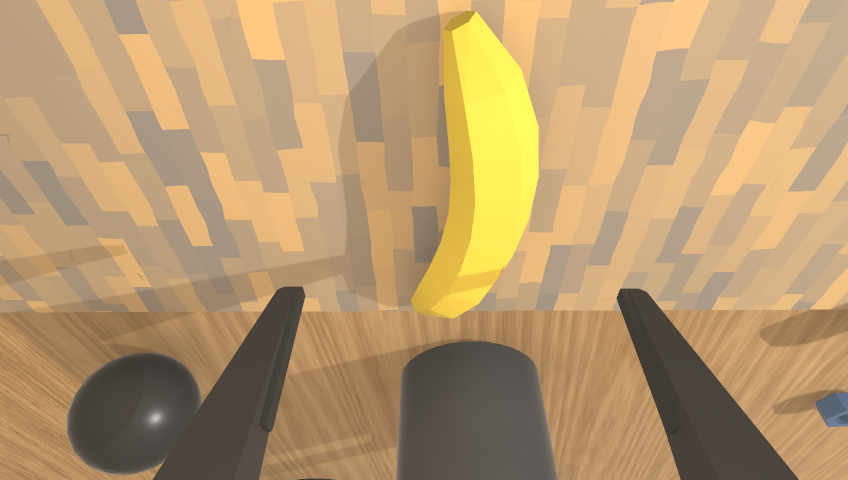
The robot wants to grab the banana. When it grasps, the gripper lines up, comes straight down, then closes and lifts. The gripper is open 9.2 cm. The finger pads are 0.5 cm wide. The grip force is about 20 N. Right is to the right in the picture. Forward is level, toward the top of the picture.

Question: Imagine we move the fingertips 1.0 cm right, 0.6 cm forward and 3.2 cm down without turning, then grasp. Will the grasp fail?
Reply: No

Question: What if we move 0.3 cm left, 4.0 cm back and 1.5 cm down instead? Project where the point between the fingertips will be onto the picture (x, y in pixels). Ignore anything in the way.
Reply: (444, 328)

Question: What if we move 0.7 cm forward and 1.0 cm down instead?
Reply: (460, 250)

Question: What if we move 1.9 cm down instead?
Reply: (458, 247)
